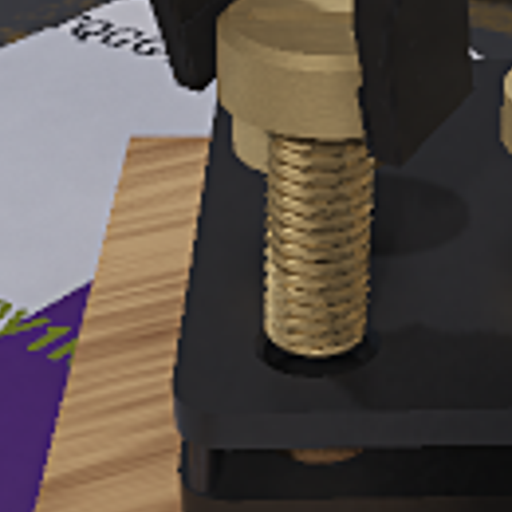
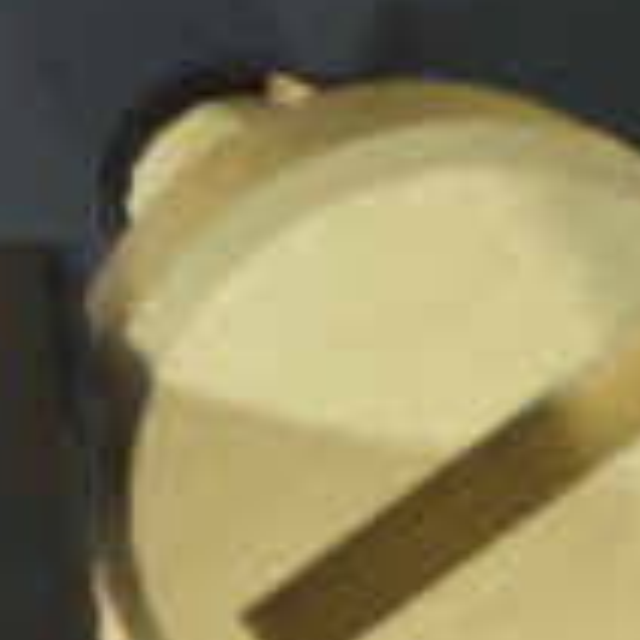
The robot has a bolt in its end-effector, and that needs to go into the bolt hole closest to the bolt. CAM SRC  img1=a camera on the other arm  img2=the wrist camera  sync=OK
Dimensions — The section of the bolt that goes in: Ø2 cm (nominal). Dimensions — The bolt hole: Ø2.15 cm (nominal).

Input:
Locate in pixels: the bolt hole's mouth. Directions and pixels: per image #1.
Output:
[317, 342]
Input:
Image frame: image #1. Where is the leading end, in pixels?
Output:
[315, 330]
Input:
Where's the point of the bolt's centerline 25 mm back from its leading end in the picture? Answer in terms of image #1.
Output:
[318, 219]
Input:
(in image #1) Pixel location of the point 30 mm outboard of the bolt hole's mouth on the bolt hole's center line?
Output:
[313, 206]
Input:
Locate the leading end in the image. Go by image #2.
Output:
[244, 205]
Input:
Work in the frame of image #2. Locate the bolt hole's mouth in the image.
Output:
[242, 194]
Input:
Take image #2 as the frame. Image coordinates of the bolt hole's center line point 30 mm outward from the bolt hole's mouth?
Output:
[290, 289]
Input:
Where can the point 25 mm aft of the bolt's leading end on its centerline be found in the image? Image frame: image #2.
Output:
[304, 283]
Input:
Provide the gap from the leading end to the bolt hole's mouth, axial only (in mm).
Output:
2.9 mm
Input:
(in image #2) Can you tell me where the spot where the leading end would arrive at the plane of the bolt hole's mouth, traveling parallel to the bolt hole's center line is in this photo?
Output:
[241, 198]
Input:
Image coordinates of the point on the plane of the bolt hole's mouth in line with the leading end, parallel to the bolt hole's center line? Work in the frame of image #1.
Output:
[315, 343]
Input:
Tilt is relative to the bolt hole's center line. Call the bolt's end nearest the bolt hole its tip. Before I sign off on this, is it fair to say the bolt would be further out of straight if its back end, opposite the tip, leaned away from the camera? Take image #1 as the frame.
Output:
No
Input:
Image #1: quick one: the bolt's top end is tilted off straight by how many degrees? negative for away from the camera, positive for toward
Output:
+2°
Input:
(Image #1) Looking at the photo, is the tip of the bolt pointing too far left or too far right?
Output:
It's pointing too far left.
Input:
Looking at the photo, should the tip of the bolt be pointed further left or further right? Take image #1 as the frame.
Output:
It should be pointed further right.
